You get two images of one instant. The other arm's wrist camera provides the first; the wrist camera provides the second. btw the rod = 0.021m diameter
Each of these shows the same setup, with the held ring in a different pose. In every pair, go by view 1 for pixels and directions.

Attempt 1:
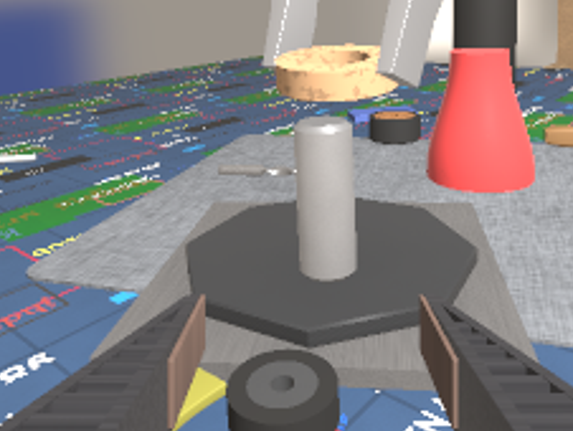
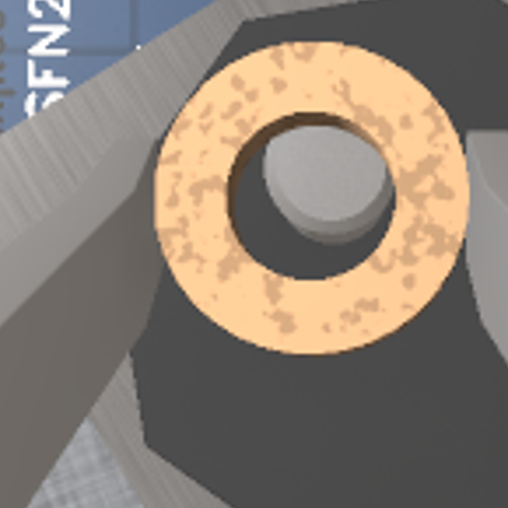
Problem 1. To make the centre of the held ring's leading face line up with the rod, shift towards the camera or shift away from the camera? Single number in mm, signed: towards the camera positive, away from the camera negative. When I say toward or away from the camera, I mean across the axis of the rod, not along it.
4.1
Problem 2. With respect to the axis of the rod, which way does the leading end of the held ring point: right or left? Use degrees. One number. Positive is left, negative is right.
-1
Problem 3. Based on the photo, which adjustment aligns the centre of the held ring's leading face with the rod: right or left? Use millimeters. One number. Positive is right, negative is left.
-5.9
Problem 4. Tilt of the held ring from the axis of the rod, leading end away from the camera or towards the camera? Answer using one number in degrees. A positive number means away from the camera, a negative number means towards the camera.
6
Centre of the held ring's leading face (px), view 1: (337, 84)
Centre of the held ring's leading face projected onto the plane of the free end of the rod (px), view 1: (338, 117)
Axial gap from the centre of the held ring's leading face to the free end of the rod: 12.3 mm

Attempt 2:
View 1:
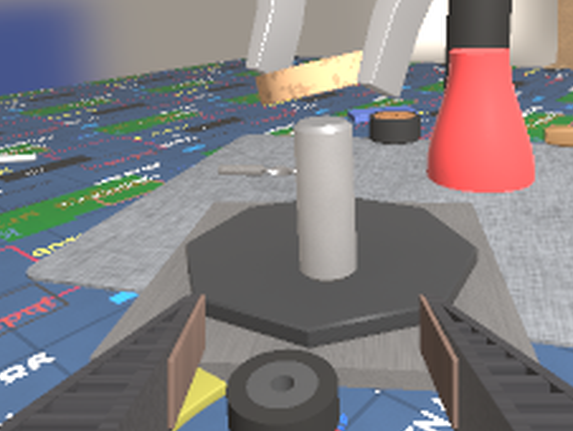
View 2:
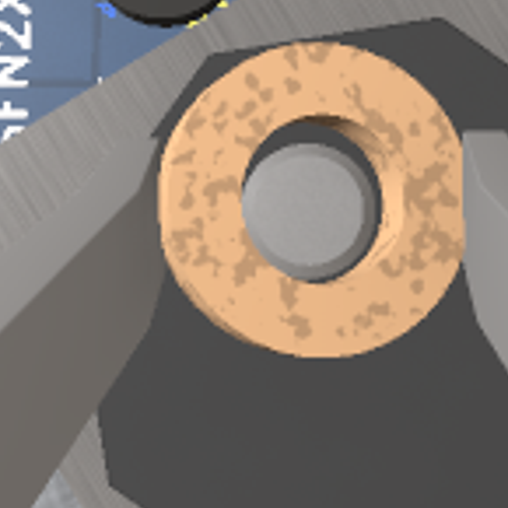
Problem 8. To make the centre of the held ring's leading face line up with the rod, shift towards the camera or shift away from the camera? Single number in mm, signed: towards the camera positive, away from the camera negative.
-0.7
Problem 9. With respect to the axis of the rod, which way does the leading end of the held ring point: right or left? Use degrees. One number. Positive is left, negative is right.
-11
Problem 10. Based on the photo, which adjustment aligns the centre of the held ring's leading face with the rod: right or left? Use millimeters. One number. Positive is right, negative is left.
-0.4
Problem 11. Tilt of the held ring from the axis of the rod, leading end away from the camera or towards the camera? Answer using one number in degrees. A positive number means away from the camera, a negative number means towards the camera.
-8
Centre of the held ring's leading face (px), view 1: (322, 90)
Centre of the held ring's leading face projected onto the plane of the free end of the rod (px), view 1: (323, 121)
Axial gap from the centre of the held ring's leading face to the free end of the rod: 11.0 mm

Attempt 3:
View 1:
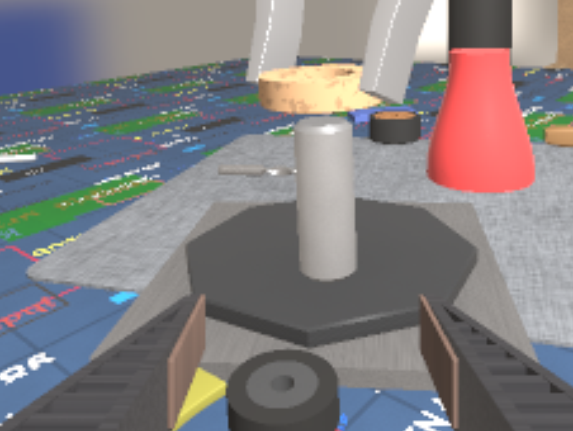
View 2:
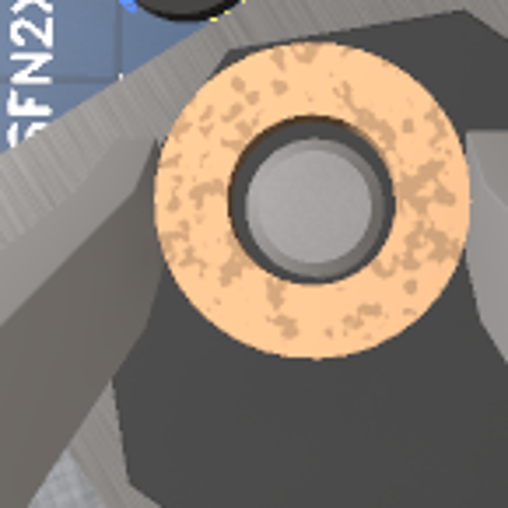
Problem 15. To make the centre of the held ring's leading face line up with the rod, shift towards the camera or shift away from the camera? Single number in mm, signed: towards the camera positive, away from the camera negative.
0.0
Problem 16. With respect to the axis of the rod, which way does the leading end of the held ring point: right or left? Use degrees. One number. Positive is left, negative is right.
0
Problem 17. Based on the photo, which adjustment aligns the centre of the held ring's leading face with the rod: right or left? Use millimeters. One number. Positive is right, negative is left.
0.0
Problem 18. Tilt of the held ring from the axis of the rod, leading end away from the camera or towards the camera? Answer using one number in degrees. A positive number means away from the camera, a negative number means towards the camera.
0
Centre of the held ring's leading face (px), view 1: (321, 100)
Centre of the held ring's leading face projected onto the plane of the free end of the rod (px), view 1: (322, 120)
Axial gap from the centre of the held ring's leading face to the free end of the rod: 7.3 mm

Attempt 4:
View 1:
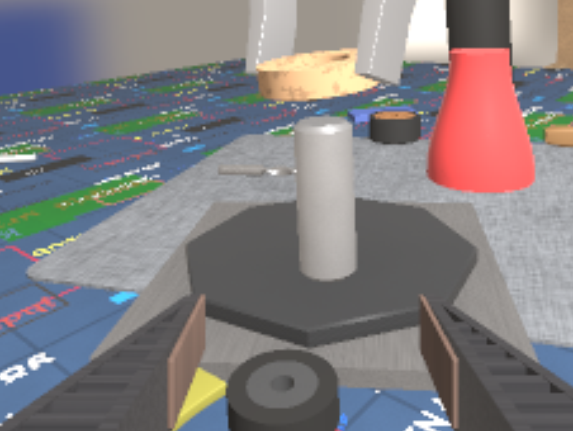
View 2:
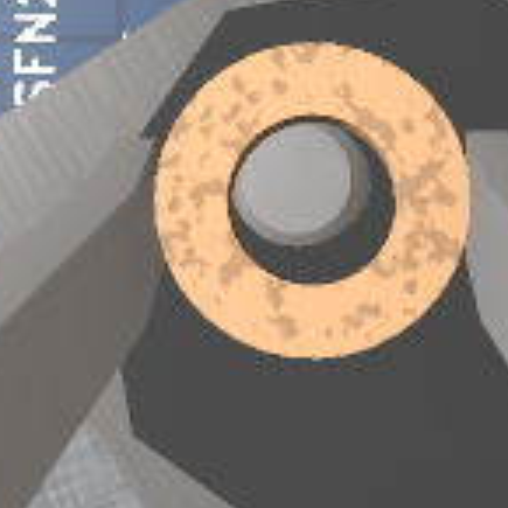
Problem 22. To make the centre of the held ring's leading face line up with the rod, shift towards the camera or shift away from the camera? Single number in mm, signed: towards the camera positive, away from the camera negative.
5.2
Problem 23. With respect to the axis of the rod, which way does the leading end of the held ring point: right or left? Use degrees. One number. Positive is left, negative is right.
-4
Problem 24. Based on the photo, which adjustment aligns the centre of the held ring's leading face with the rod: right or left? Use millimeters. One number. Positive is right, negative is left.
0.3
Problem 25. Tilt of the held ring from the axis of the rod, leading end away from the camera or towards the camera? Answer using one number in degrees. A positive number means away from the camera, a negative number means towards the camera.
1
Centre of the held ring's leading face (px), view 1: (320, 86)
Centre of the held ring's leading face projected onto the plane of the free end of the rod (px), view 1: (321, 117)
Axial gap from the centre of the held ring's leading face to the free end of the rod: 11.5 mm

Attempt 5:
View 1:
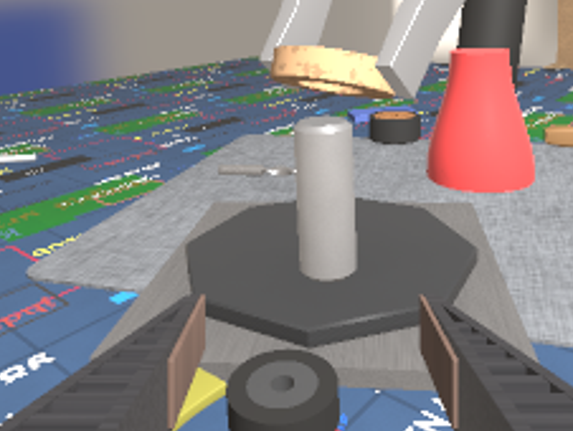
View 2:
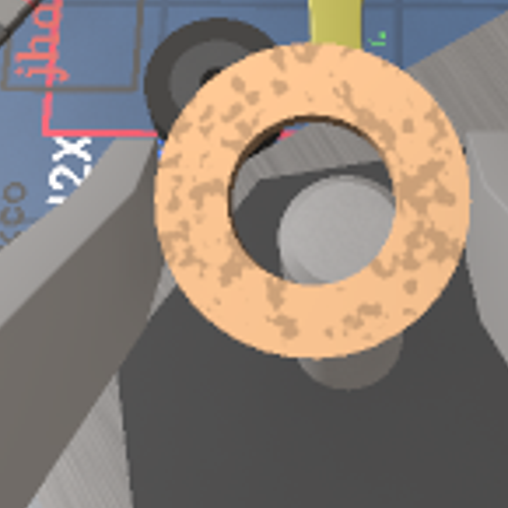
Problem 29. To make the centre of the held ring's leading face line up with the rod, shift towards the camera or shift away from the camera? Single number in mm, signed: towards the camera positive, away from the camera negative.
-2.8
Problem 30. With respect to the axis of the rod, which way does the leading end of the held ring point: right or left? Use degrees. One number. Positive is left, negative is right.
11
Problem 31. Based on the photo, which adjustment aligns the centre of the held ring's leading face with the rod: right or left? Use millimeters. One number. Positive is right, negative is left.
-3.7
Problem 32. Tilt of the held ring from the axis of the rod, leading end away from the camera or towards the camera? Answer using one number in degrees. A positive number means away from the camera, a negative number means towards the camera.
-15
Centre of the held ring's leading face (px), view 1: (331, 87)
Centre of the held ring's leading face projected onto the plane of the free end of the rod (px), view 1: (332, 122)
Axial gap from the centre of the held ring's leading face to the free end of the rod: 12.3 mm

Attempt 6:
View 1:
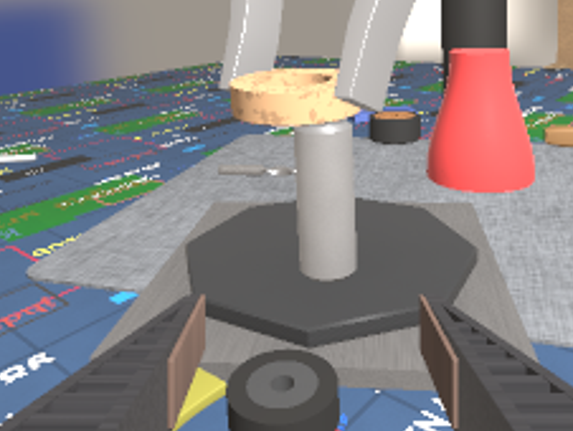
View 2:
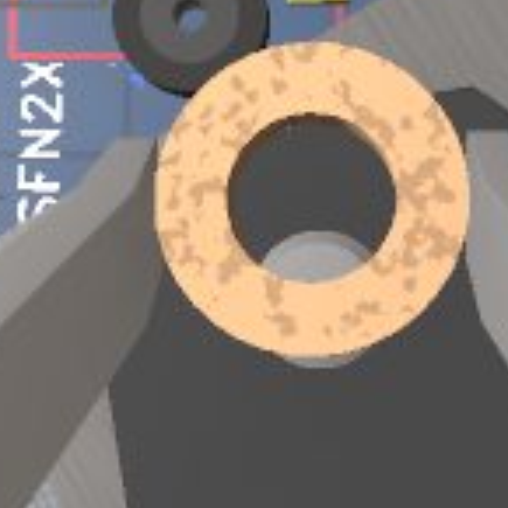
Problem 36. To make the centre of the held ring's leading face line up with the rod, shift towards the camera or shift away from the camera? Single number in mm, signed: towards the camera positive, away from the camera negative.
-10.8
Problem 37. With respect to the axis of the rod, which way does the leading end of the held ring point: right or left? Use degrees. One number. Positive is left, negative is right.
0
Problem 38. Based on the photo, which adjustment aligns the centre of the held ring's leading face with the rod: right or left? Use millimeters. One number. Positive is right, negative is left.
8.5
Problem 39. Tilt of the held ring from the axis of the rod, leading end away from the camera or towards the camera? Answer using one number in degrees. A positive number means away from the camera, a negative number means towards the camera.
2
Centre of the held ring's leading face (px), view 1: (297, 108)
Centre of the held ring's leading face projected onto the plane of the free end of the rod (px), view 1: (298, 128)
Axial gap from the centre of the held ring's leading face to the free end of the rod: 7.0 mm
